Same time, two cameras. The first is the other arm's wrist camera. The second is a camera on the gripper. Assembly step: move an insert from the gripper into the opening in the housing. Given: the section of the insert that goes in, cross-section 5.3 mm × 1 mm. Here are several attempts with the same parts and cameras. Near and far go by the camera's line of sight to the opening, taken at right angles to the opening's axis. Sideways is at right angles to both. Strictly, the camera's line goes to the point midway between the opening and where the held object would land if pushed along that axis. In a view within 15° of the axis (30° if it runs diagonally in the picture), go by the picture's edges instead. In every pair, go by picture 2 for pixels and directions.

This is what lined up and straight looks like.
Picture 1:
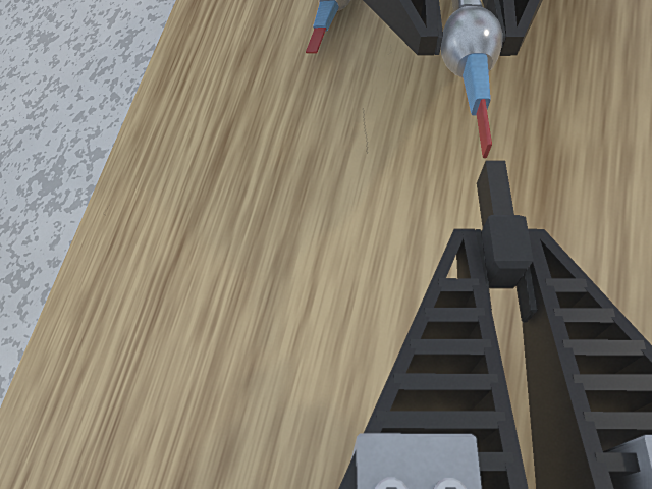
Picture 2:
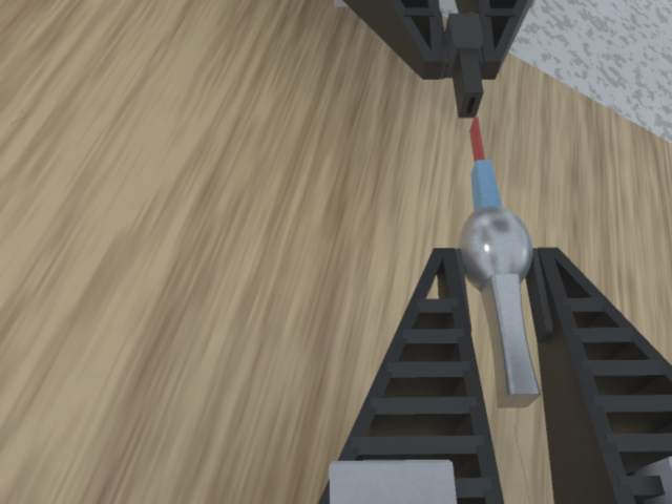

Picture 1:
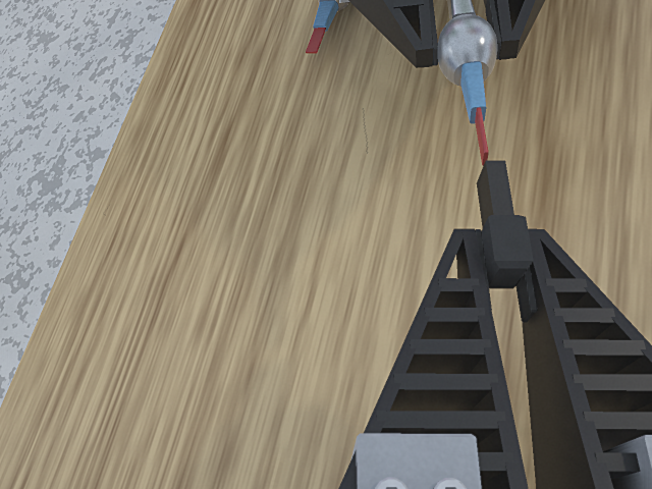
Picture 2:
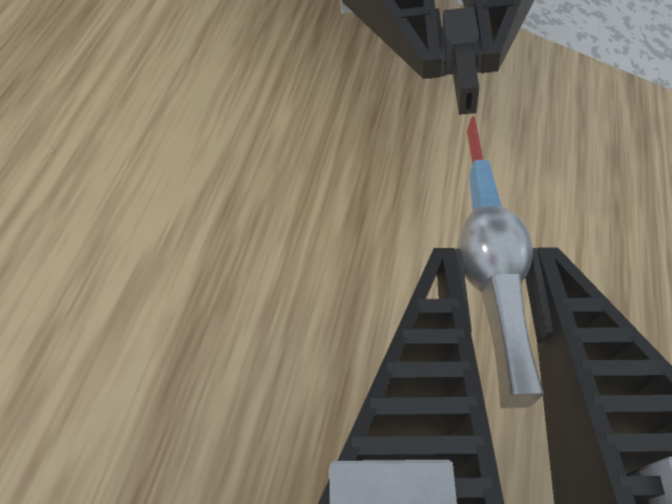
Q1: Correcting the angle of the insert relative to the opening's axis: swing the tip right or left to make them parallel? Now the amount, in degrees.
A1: Right, 1.1°

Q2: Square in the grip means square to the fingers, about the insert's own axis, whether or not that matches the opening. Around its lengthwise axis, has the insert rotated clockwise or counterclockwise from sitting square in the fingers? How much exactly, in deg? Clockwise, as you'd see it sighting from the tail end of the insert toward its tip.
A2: 0.0°

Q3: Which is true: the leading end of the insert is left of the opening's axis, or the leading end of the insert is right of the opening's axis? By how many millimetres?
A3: 0 mm

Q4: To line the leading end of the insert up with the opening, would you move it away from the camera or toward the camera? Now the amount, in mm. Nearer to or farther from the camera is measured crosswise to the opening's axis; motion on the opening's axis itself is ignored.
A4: Toward, 2 mm

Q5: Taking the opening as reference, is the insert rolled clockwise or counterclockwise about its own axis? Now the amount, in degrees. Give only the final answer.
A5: Clockwise, 8.1°

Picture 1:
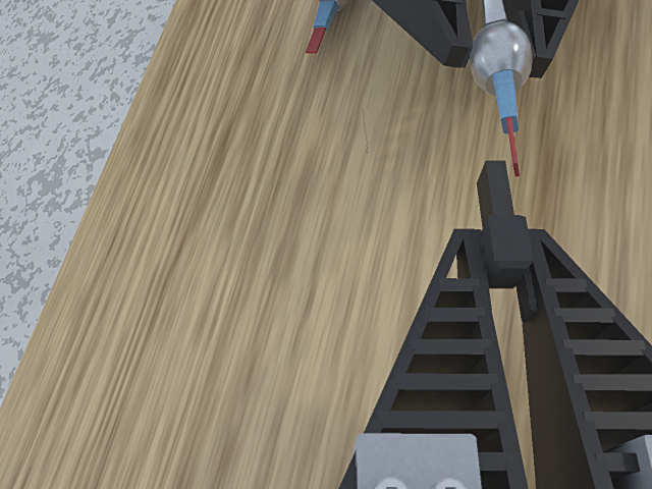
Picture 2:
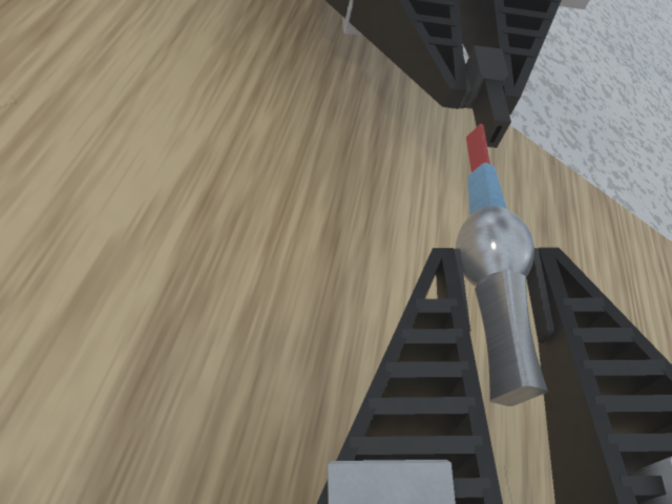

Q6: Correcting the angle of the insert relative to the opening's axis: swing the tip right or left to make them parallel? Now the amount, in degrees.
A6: Left, 2.0°

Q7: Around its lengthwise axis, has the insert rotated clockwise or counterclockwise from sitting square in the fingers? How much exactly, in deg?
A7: Clockwise, 29.9°

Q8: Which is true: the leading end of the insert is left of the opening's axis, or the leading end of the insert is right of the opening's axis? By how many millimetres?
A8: Left, 4 mm

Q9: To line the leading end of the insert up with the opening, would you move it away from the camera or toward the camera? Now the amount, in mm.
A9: Away, 3 mm

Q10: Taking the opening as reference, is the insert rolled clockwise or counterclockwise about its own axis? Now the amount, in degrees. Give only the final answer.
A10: Clockwise, 21.1°

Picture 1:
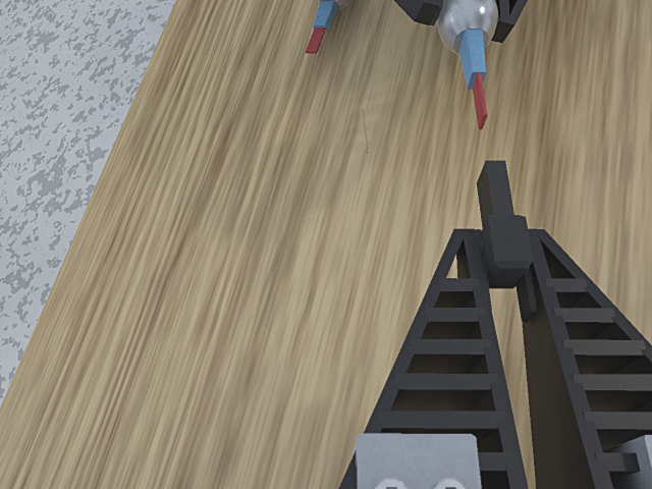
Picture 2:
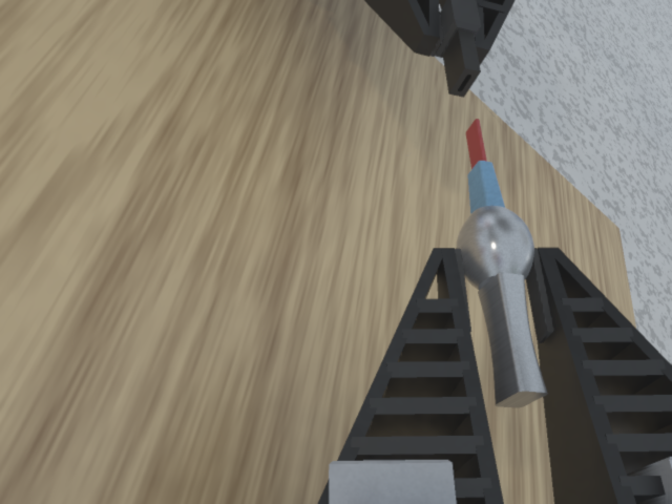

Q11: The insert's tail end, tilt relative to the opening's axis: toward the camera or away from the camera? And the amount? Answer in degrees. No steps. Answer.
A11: Away, 0.1°

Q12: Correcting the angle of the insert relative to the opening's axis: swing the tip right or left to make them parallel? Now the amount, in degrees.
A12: 0.0°

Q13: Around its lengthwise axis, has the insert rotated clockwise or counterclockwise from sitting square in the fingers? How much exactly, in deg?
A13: Clockwise, 15.9°

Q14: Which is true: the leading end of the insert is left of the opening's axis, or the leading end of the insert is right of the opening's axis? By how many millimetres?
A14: 0 mm

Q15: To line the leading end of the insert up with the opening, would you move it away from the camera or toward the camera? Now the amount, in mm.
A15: 0 mm

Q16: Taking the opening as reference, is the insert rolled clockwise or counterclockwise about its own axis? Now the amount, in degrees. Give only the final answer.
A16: 0.0°

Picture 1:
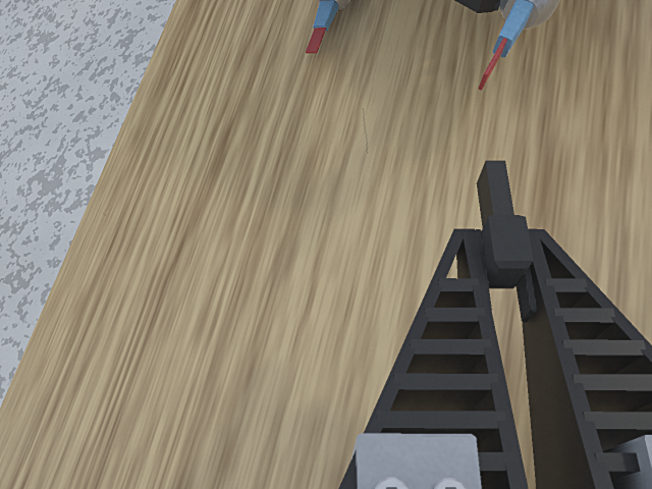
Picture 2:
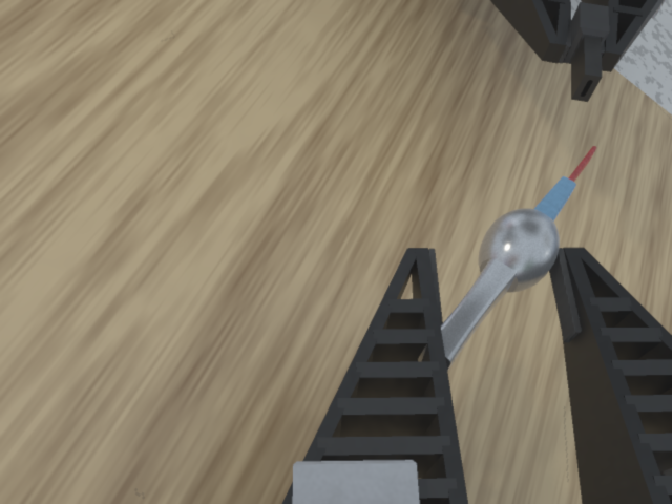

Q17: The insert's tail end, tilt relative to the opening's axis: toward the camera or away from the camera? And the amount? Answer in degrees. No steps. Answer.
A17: Toward, 12.7°

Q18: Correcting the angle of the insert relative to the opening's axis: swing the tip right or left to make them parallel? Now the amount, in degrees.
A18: Left, 25.3°

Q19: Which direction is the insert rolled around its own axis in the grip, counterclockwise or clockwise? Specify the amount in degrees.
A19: Clockwise, 0.2°

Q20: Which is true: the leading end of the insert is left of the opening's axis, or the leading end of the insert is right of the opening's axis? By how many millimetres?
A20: Right, 1 mm

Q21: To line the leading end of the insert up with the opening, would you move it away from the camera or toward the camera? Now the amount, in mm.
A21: Away, 2 mm

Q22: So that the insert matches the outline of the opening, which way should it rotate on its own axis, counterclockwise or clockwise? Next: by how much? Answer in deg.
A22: Clockwise, 2.4°

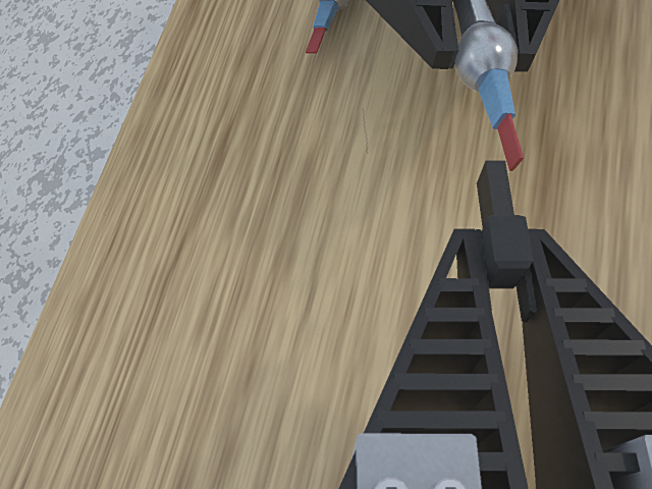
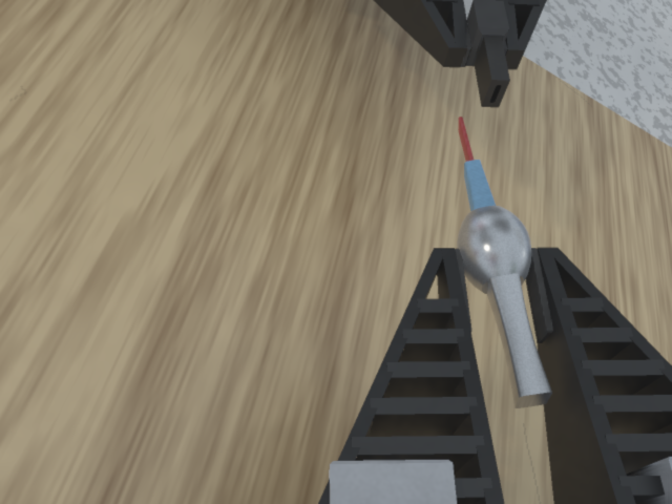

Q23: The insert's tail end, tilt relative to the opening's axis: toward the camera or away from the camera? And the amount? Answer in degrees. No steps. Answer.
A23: Away, 2.1°

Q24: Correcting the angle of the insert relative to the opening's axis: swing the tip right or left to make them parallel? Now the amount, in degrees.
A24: Right, 4.9°

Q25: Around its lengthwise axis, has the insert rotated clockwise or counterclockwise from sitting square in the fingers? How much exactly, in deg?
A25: Counterclockwise, 10.8°

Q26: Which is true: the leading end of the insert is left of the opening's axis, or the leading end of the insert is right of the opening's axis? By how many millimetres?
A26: Left, 8 mm

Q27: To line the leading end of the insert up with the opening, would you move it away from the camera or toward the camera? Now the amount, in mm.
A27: Toward, 1 mm

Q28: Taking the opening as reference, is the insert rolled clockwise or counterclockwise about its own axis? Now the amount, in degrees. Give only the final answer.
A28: Counterclockwise, 13.3°
